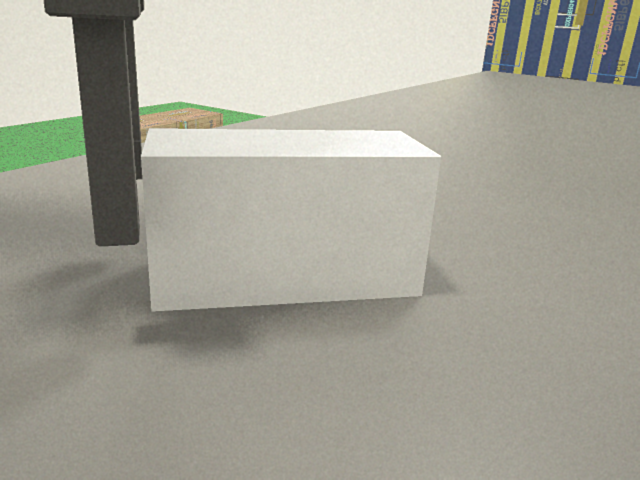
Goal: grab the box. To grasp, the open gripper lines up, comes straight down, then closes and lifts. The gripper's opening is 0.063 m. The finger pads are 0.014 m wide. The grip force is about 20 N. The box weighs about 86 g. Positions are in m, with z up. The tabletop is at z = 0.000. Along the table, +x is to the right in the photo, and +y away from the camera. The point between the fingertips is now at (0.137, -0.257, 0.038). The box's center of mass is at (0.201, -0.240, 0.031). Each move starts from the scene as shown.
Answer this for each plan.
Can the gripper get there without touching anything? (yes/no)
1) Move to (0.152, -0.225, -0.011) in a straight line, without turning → no
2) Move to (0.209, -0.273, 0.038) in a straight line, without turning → no
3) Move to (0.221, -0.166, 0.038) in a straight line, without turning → no
